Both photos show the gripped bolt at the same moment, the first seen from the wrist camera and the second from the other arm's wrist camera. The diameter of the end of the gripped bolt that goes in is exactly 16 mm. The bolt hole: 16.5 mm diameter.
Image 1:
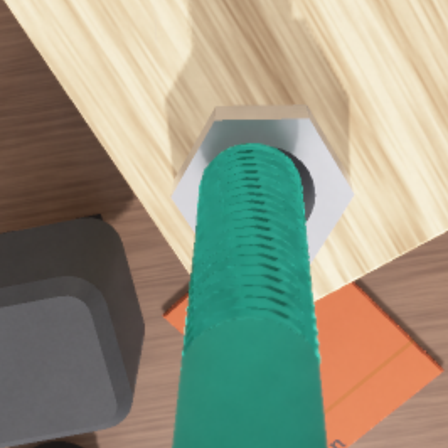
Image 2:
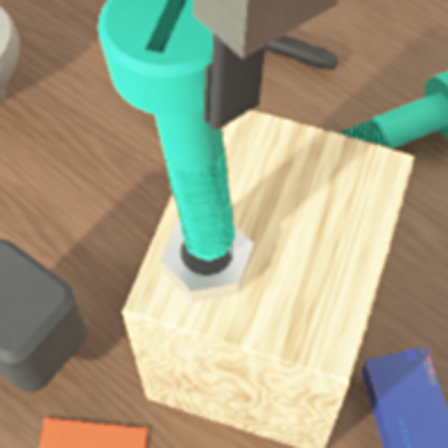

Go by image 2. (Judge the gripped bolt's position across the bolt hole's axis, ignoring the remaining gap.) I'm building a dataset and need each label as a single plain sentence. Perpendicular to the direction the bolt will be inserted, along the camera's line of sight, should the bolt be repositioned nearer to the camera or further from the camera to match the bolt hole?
It should be repositioned nearer to the camera.
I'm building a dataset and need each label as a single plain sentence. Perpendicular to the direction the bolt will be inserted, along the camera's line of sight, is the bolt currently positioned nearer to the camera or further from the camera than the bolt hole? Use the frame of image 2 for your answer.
It is positioned further from the camera.
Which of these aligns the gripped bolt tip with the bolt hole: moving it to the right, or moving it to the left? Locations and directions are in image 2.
Left
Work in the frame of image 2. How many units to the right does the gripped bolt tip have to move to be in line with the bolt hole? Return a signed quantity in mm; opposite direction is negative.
-1
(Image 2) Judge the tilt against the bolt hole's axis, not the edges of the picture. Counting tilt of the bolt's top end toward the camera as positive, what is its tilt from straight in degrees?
2°
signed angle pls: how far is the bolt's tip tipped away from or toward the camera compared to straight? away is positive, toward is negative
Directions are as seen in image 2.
+2°
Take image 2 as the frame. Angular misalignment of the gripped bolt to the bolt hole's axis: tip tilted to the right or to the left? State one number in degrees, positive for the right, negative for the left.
3
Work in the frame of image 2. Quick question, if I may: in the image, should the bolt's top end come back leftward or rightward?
It should come back 3° rightward.
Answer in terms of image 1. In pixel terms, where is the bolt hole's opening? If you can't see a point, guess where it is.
(262, 196)
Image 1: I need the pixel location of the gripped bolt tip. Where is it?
(251, 189)
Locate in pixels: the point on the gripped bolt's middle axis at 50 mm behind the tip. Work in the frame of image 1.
(250, 369)
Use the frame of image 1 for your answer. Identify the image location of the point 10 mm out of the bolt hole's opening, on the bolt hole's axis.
(263, 219)
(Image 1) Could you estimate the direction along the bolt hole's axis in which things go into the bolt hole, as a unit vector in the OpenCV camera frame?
[-0.01, -0.38, 0.93]
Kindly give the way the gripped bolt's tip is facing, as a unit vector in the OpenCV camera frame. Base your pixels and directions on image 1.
[0.00, -0.43, 0.90]
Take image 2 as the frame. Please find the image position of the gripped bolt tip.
(209, 236)
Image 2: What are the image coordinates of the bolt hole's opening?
(207, 251)
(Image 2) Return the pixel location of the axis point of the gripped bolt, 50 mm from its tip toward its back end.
(194, 148)
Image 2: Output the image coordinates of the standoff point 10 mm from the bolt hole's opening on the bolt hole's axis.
(206, 235)
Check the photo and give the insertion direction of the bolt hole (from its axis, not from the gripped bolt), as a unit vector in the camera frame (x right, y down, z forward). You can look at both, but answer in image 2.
[0.04, 0.35, 0.94]
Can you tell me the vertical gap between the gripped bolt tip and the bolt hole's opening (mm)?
4 mm
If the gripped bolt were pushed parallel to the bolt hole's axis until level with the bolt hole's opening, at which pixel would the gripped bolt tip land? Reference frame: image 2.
(209, 242)
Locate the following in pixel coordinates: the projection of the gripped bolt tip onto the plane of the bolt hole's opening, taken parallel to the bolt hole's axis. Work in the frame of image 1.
(250, 180)
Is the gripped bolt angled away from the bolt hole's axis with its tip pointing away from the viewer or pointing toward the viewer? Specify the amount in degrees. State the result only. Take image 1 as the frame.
Toward, 3 degrees
